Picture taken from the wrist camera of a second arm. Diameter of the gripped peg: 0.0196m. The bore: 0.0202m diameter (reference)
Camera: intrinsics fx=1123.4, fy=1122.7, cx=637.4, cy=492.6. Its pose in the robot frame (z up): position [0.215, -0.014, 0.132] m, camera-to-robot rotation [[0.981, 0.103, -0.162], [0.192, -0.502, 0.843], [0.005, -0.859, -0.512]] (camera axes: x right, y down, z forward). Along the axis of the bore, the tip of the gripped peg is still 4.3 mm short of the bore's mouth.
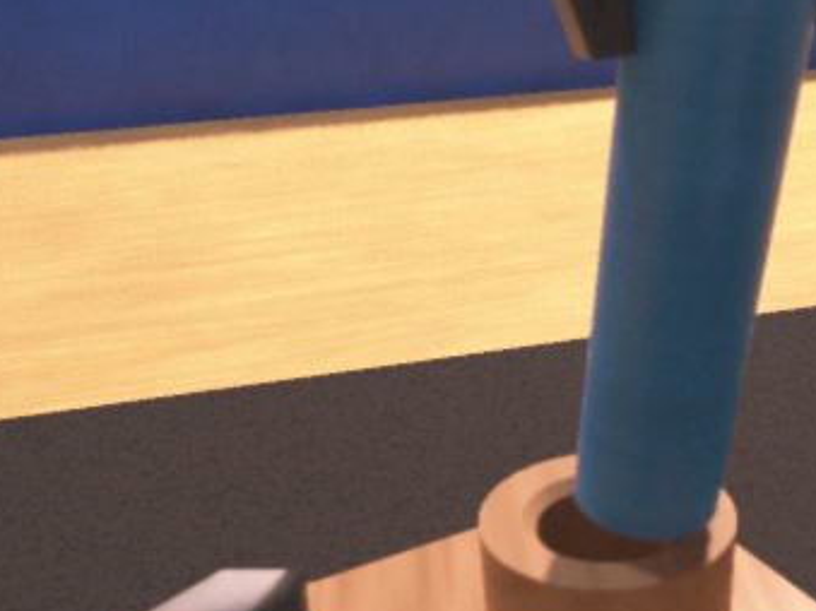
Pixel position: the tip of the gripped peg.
[645, 494]

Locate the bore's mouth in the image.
[607, 514]

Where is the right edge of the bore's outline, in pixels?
[680, 514]

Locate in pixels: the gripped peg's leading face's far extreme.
[645, 454]

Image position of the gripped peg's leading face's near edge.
[646, 539]

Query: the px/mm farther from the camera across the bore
3.8

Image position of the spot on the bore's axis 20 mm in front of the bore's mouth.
[606, 383]

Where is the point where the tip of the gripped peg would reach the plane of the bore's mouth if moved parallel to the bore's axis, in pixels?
[645, 522]

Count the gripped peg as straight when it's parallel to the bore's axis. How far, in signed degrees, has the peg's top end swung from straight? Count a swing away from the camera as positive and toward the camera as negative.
-5°

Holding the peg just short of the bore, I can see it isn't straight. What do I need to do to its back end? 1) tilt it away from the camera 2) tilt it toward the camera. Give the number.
1

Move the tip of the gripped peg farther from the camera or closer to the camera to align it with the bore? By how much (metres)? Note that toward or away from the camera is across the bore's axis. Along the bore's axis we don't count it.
farther, 0.0019 m

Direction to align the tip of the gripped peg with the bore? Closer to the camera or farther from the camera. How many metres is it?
farther, 0.0019 m

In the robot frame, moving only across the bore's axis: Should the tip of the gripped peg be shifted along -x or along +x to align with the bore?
-x

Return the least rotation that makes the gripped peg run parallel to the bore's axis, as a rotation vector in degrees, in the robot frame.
[-3, -7, 0]

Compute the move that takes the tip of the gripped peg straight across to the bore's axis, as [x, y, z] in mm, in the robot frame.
[-5.5, 0.9, 0.0]

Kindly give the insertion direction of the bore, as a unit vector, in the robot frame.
[0.00, 0.00, -1.00]

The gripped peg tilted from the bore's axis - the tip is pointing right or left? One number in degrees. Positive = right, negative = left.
-7
